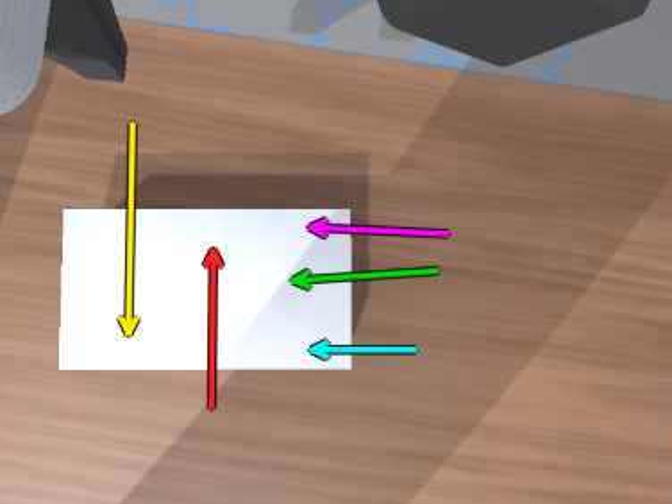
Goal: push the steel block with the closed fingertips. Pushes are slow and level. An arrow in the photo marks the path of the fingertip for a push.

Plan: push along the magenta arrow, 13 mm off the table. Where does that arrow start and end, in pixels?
From [446, 233] to [310, 227]

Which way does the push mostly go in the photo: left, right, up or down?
left

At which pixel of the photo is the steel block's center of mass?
[214, 288]

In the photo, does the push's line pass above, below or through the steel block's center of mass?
Above it

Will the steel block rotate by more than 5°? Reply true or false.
true
